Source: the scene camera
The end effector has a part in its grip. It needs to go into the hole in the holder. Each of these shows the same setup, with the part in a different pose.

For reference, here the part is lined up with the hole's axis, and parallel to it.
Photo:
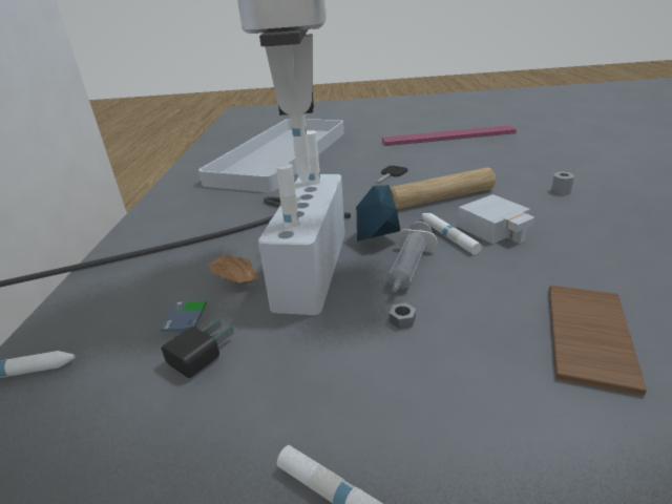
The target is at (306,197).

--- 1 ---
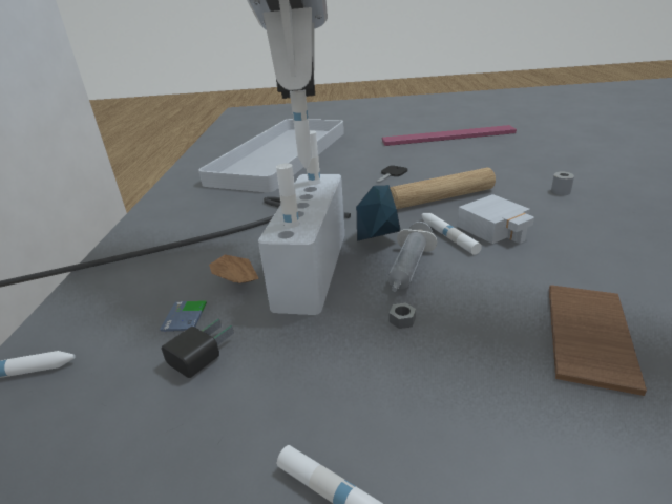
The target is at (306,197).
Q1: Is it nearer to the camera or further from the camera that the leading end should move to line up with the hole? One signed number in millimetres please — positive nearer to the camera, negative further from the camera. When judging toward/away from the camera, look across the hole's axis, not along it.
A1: 1.3

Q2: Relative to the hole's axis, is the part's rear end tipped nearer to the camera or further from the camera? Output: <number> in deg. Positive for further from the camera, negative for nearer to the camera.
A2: -5

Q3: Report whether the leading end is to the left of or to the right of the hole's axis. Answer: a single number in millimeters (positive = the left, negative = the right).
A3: -2.4

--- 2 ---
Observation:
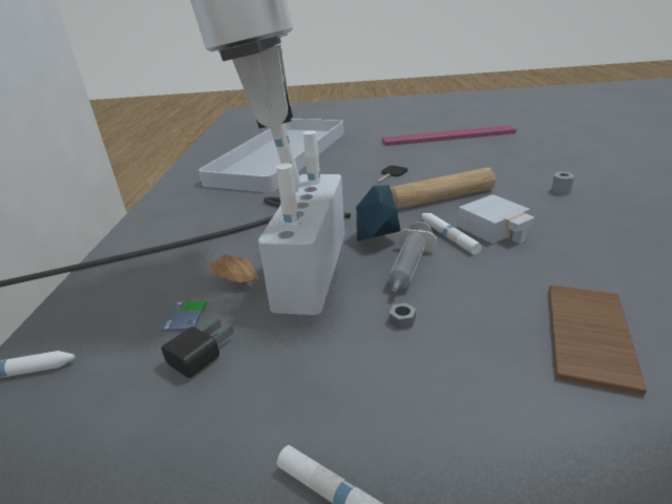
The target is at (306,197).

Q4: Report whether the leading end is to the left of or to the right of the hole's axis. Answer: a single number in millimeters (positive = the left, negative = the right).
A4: 7.1

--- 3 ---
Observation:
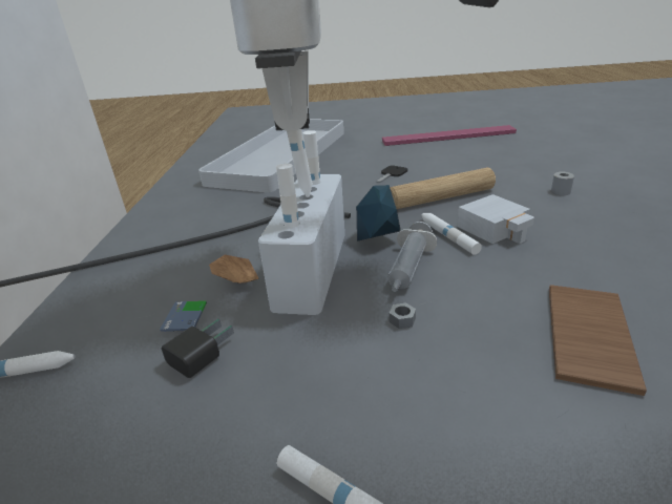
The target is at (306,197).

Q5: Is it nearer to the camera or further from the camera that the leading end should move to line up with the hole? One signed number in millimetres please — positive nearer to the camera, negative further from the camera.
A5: -1.0

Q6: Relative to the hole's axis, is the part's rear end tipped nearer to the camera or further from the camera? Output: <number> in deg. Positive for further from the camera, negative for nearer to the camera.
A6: 2

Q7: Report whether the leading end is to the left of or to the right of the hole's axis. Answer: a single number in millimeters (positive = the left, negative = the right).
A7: -1.4

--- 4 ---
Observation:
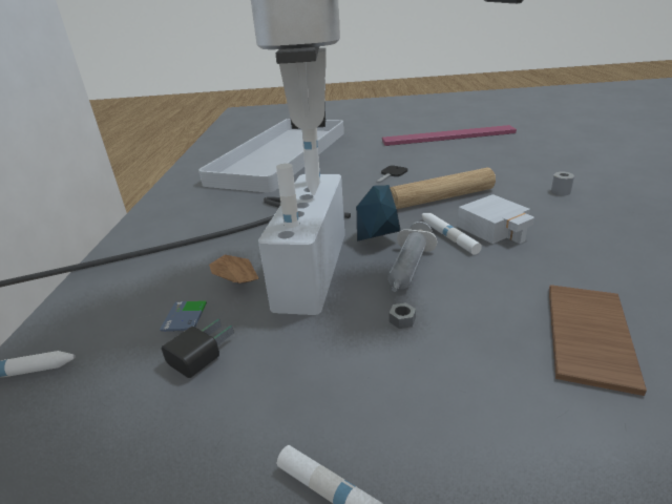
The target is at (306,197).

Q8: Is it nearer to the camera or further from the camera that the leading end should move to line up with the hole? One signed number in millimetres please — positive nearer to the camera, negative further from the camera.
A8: -3.0

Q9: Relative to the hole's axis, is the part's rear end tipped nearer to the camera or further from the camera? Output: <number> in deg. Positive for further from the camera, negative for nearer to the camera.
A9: -4

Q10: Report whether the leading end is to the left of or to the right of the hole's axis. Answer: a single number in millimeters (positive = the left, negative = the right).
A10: -5.9

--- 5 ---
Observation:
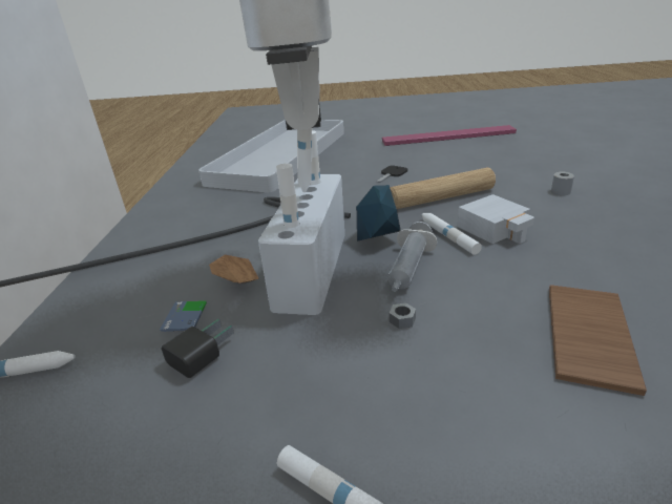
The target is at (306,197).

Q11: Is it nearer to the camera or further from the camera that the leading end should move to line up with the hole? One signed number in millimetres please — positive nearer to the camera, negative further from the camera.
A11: 2.0

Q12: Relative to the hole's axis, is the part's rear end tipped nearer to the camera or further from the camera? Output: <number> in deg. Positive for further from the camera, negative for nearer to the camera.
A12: -9

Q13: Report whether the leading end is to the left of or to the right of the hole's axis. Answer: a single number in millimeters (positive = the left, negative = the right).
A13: 1.0

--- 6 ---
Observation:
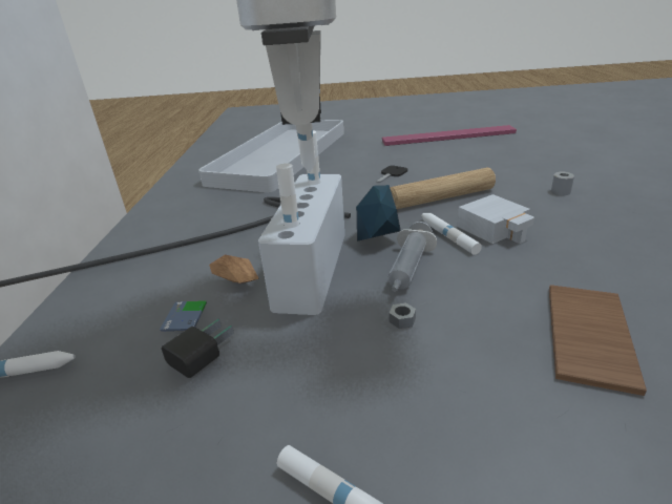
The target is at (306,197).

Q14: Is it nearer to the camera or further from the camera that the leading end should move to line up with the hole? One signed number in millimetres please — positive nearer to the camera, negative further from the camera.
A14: -5.2

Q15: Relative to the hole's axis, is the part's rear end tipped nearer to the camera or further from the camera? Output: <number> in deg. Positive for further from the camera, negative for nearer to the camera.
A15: -32

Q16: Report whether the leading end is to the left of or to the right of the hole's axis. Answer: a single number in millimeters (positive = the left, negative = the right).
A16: -4.7

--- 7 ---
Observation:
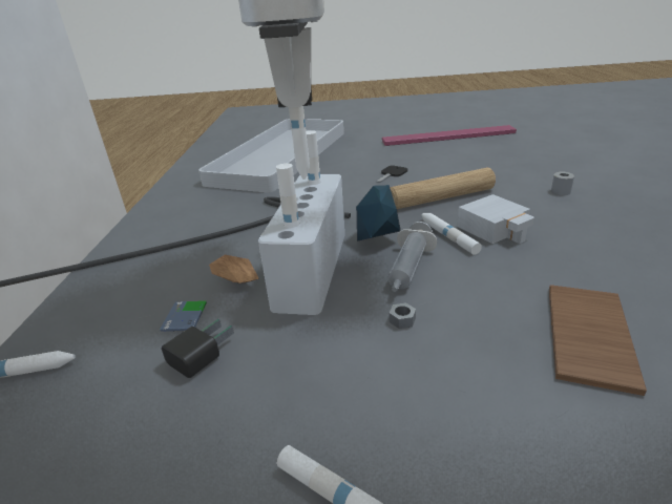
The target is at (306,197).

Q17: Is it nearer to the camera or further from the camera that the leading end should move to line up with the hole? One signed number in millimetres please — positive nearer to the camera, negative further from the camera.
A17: -0.1

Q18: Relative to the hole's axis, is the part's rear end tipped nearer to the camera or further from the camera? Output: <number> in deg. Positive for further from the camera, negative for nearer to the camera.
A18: 9

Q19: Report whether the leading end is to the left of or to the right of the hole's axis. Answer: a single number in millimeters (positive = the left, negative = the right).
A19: 0.0
